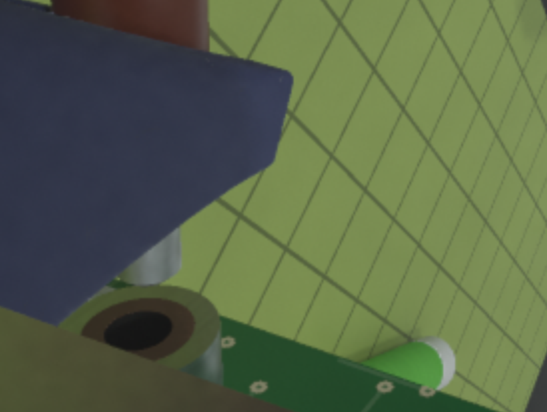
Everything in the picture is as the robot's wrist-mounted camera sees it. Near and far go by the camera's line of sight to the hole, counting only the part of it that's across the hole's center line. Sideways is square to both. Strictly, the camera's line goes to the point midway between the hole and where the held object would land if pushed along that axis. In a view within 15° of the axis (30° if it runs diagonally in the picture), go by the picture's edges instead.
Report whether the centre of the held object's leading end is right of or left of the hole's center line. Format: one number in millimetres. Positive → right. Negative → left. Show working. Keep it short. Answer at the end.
Tip at (148, 273), hole at (138, 330)
Gap along the axis ≈ 8.3 mm
Pushed straight in, it lands at (154, 345)
Its miss has a component of 14.6 px right
Scale that way ≈ 12.0 px/mm
Offset = 14.6 / 12.0 = 1.2 mm
=> 1.2
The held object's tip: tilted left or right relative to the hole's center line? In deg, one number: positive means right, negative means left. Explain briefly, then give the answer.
Tip at (148, 273)
20 mm back along its center line: (136, 74)
If it were straight, that would be at (133, 73)
The difference has a component of 3.0 px right
At about 13.7 px/mm, that's 3.0 / 13.7 = 0.2 mm
Its rear end leans asin(0.2 / 20) = 1° that way, so its tip points left
=> -1
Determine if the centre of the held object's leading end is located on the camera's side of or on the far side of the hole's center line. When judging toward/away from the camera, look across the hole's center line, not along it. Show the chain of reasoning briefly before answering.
Tip at (148, 273), hole at (138, 330)
Gap along the axis ≈ 8.3 mm
Pushed straight in, it lands at (154, 345)
Its miss has a component of 17.6 px towards the camera
Scale that way ≈ 6.79 px/mm
Offset = 17.6 / 6.79 = 2.6 mm
=> camera's side
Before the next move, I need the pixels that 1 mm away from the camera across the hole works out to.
6.7
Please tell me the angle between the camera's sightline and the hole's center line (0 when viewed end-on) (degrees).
52
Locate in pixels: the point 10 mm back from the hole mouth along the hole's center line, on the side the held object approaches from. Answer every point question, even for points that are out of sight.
(131, 243)
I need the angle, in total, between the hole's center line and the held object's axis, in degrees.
1
